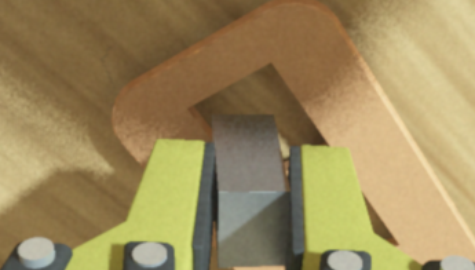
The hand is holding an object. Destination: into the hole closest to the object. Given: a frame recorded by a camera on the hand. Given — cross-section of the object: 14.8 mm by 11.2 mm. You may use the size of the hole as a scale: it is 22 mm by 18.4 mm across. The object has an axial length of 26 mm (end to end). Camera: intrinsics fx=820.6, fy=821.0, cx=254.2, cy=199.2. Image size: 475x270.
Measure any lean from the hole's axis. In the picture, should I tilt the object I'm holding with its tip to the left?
No

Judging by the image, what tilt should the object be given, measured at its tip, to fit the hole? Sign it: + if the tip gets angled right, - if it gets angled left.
6°

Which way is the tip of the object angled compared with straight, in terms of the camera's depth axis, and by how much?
Away from the camera, 6°

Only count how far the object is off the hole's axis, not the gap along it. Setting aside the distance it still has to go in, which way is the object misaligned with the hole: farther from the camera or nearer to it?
Farther

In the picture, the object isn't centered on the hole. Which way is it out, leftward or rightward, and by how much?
Leftward, 3 mm

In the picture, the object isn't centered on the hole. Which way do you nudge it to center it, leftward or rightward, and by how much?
Rightward, 3 mm

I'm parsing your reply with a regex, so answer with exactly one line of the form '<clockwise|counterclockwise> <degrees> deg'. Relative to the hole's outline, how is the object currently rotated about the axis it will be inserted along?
clockwise 35 deg
